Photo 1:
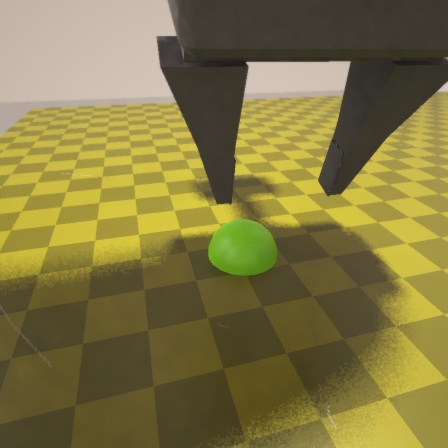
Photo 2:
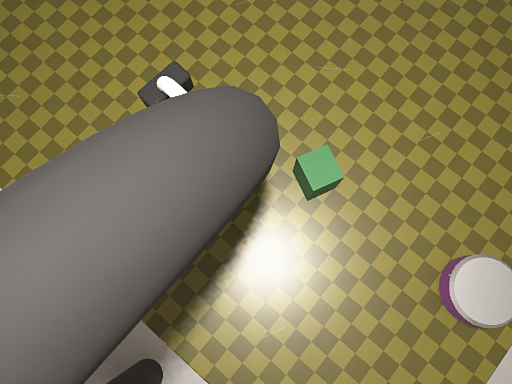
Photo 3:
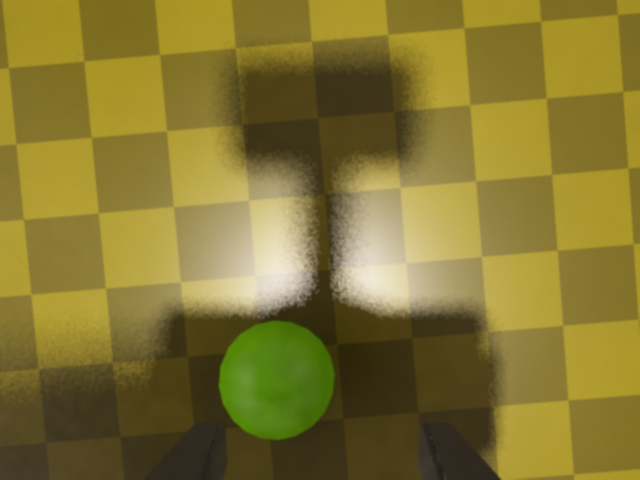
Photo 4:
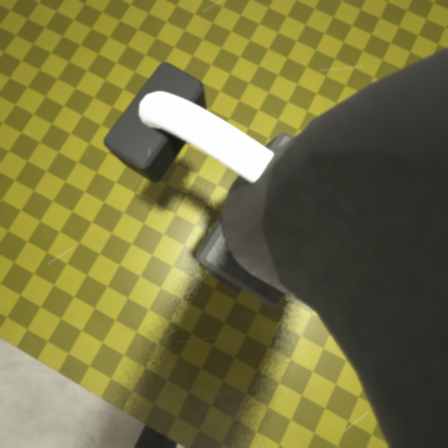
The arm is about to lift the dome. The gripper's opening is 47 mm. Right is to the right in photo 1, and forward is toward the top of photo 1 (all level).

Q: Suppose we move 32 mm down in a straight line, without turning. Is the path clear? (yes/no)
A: no
